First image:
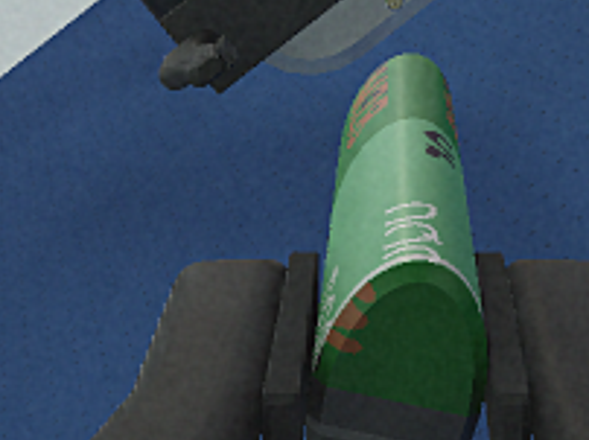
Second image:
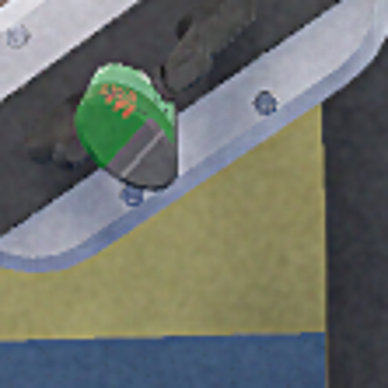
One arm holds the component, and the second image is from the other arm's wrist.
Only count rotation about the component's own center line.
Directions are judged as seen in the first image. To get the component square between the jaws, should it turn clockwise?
No
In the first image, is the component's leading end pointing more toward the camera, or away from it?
Away
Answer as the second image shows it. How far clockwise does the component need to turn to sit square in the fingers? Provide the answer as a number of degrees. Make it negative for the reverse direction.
13.2
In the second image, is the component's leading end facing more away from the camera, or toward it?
Toward
